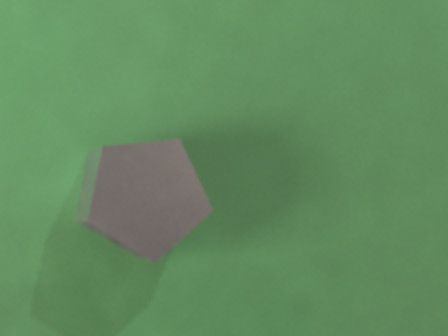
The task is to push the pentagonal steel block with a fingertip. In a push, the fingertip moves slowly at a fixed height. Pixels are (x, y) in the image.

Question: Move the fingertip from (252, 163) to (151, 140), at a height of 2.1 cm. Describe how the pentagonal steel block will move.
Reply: It slides, and turns counterclockwise by about 30° (seen from above).
